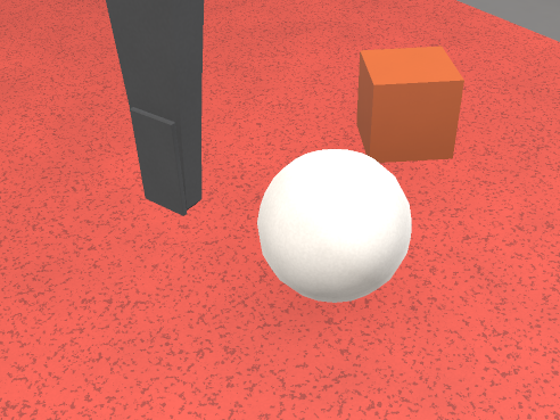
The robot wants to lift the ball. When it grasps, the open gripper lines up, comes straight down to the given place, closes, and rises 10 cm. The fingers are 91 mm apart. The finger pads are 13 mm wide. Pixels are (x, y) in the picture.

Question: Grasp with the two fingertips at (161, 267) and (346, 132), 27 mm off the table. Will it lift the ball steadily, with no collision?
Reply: No.
